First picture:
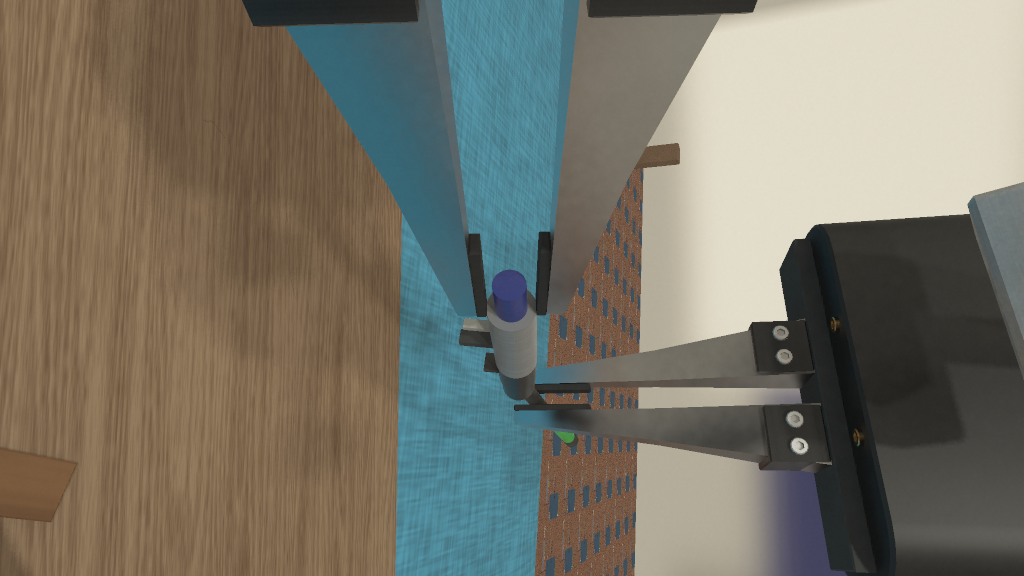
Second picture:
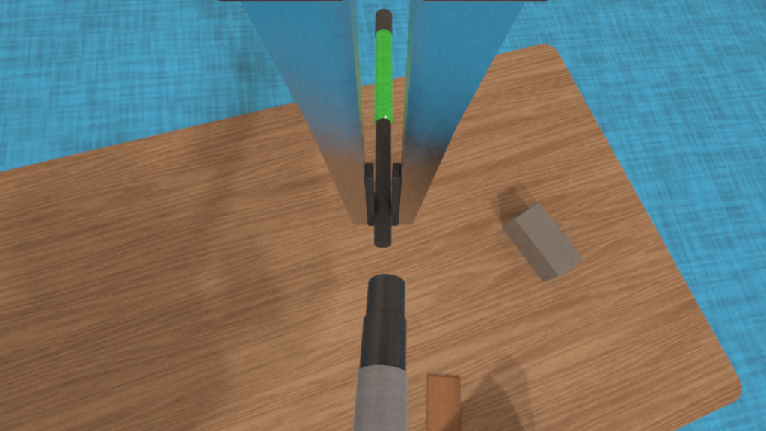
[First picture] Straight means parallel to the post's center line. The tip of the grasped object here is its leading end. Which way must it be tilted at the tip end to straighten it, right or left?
right
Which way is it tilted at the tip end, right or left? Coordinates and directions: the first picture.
left
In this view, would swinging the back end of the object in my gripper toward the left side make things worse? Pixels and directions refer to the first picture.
No
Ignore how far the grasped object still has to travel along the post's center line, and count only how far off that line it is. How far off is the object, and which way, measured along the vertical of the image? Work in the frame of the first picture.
1 mm toward the bottom
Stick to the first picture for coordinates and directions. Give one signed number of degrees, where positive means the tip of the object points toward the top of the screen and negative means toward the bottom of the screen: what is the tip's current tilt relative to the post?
-2
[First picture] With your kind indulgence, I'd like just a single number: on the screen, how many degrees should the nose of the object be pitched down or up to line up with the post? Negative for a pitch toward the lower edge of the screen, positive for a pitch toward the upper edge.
+2°
